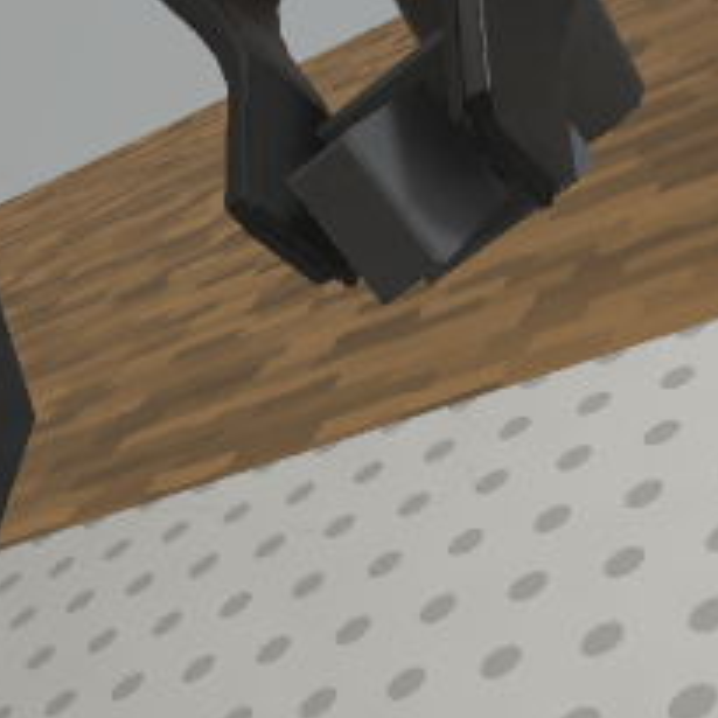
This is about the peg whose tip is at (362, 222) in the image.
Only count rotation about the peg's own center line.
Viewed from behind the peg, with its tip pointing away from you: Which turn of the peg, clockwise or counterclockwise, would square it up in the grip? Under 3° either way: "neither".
Counterclockwise
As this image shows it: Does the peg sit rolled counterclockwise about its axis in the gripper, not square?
Yes
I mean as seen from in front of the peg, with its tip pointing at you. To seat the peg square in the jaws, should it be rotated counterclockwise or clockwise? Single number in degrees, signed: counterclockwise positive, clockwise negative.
-12.6
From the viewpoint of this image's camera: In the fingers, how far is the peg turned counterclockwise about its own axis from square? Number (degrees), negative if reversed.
12.6
